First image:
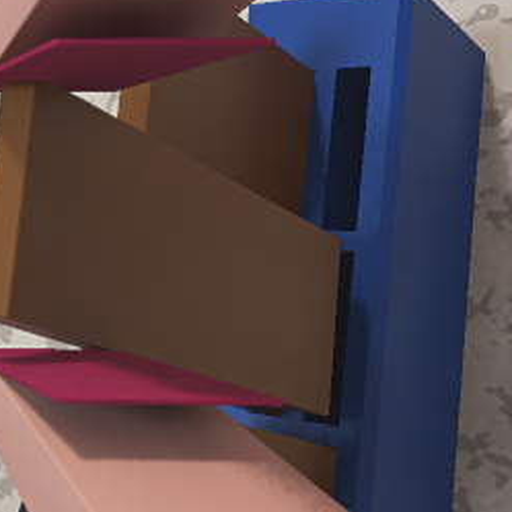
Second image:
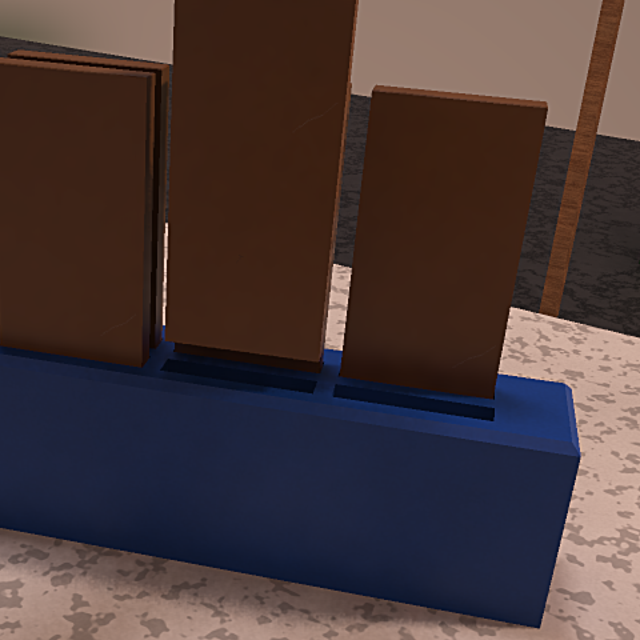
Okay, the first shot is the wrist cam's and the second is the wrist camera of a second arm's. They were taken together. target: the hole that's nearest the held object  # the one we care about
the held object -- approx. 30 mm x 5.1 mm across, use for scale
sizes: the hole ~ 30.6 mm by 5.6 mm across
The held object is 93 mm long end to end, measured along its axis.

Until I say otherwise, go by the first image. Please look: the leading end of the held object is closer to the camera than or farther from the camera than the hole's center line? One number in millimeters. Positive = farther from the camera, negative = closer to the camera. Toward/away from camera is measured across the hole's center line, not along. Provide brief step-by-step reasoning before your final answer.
The first image: tip at (318, 325), hole at (328, 336)
The second image: tip at (243, 346), hole at (238, 375)
Let g be the gap along the axis, d the offset away from the first image's camera, and s the offset downward in the first image
s ≈ -1.0 mm
In the first image it looks 2.0 mm out along the axis: 0.37 g + 0.93 d + 0.01 s = 2.0
In the second image it looks 5.6 mm out along the axis: 0.9 g + 0.38 d + 0.22 s = 5.6
Solving: g = 6.7 mm, d = -0.5 mm
So: -0.5
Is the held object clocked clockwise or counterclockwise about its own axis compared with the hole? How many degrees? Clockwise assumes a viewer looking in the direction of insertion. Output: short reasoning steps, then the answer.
Across its tip, its midline runs from (312, 414) to (324, 239)
Matched to the hole, that would run from (310, 413) to (326, 239)
So it's rolled about 1° counterclockwise
So: counterclockwise, 1 degree
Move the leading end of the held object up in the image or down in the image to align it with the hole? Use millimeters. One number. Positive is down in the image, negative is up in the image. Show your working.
Tip at (318, 325), hole at (328, 336)
Gap along the axis ≈ 6.8 mm
Pushed straight in, it lands at (334, 332)
Its miss has a component of 5.7 px up in the image
Scale that way ≈ 5.77 px/mm
Offset = 5.7 / 5.77 = 1.0 mm
So: 1.0
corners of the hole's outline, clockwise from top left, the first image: (319, 249), (354, 251), (338, 426), (302, 421)
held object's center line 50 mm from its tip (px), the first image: (176, 266)
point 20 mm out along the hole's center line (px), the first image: (279, 315)
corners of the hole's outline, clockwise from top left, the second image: (167, 358), (317, 381), (312, 393), (159, 370)
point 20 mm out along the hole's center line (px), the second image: (244, 280)
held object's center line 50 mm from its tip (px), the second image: (260, 81)
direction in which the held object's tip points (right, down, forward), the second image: [-0.05, 0.89, 0.45]
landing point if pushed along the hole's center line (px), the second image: (241, 378)
